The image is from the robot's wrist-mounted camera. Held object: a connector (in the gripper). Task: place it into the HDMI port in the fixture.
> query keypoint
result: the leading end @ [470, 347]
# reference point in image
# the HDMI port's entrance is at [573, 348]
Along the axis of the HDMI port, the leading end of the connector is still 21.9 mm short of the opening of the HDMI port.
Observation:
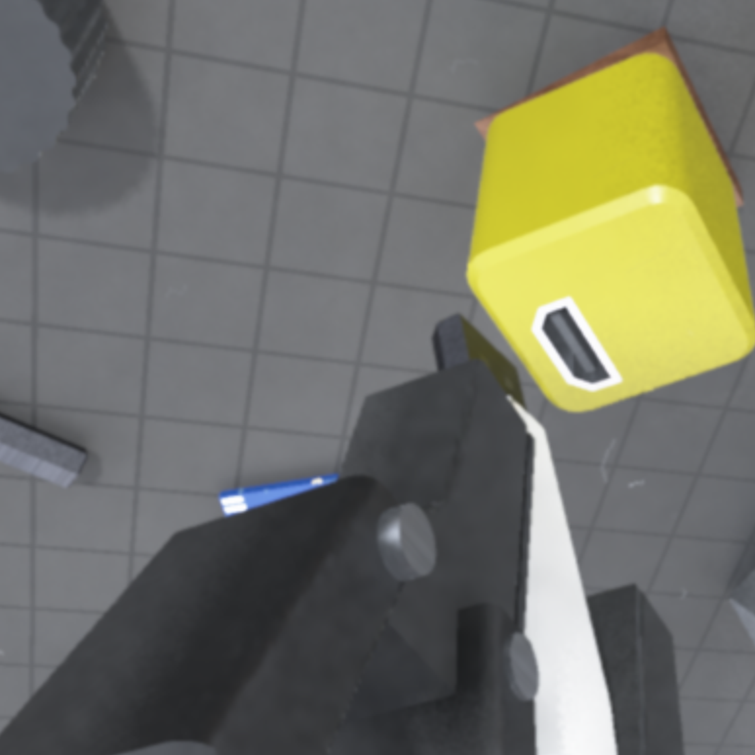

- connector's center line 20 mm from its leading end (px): [505, 513]
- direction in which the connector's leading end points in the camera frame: [-0.23, -0.79, 0.57]
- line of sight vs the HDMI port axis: 42°
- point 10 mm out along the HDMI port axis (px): [572, 400]
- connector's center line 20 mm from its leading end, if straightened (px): [452, 487]
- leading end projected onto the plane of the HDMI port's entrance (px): [486, 229]
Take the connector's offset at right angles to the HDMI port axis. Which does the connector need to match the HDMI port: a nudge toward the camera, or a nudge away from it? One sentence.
It needs a nudge away from the camera.
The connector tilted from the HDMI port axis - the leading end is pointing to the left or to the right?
left
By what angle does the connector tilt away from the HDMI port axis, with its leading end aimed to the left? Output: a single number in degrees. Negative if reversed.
15
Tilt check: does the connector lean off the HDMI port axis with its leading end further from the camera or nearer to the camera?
nearer
